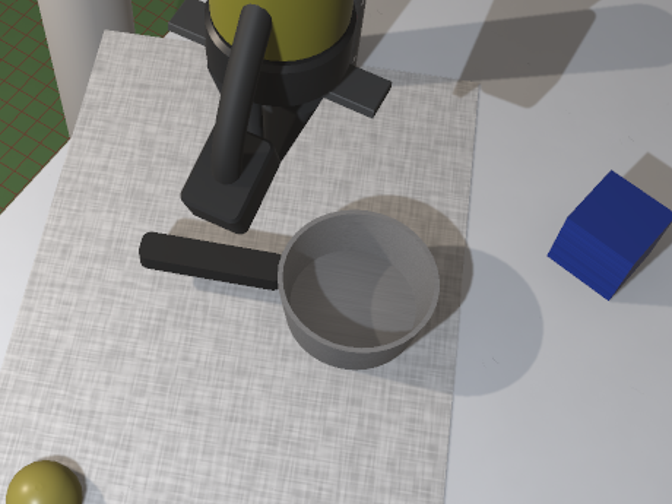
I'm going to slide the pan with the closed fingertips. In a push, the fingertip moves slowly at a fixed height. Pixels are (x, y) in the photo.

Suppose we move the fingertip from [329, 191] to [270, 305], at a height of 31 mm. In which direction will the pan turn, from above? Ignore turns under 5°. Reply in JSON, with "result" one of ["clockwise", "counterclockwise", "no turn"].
{"result": "counterclockwise"}
